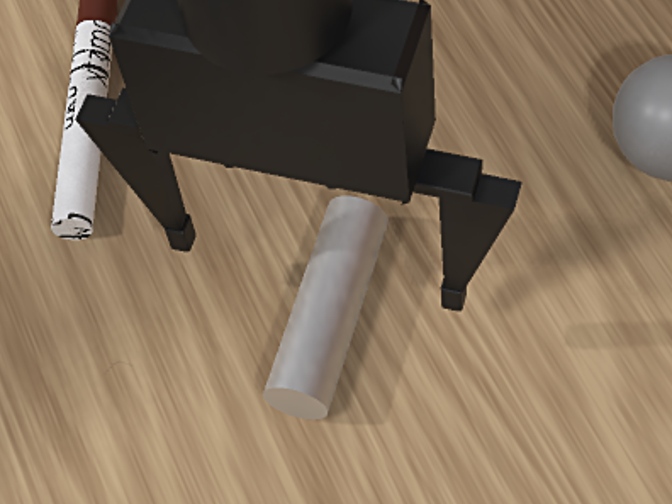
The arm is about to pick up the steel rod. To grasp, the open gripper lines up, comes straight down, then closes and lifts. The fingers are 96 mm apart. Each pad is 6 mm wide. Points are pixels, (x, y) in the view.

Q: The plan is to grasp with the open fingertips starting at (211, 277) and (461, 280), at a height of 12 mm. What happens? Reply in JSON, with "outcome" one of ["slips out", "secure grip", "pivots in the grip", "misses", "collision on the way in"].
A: {"outcome": "secure grip"}
